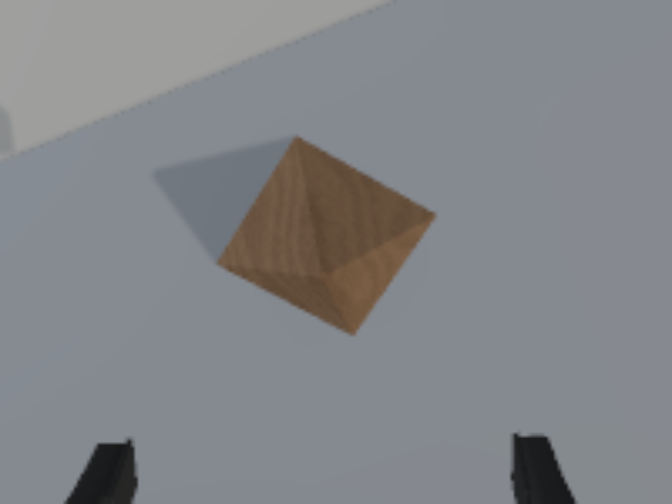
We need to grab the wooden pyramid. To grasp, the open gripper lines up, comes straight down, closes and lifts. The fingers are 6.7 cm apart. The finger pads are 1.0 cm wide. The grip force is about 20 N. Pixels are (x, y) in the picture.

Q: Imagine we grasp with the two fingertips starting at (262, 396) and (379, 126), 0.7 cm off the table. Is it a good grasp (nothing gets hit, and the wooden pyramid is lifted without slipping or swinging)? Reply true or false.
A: false
